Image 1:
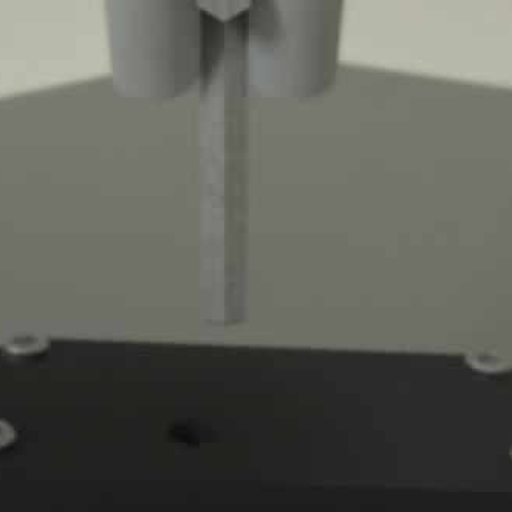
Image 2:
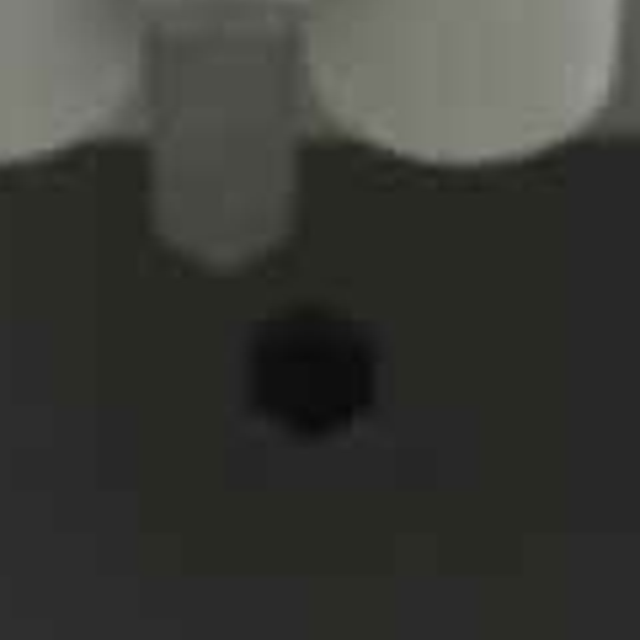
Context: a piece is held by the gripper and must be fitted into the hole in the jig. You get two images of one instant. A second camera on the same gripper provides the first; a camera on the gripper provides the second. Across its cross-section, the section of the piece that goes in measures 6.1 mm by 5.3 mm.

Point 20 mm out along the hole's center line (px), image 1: (198, 282)
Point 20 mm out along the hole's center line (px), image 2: (302, 282)
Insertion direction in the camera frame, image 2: [0.04, 0.23, 0.97]
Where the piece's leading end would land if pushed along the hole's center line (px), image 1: (218, 449)
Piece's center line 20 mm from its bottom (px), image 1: (224, 153)
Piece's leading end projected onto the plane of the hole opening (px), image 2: (239, 286)
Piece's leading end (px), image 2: (223, 202)
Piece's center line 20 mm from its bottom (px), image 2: (223, 82)
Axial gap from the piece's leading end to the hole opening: 0.0175 m
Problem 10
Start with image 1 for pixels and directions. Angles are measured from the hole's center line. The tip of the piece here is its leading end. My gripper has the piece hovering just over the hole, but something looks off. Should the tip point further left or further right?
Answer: Further left.
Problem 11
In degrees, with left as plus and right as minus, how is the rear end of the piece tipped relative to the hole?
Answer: +2°
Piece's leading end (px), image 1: (224, 316)
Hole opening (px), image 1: (192, 432)
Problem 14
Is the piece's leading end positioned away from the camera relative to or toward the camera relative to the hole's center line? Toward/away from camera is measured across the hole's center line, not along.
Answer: Toward
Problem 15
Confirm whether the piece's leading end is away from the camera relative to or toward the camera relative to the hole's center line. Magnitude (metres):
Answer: 0.0039 m toward
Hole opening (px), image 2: (311, 369)
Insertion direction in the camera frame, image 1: [-0.04, 0.98, 0.21]
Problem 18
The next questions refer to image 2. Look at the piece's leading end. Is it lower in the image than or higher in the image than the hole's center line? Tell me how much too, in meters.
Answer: 0.0039 m higher
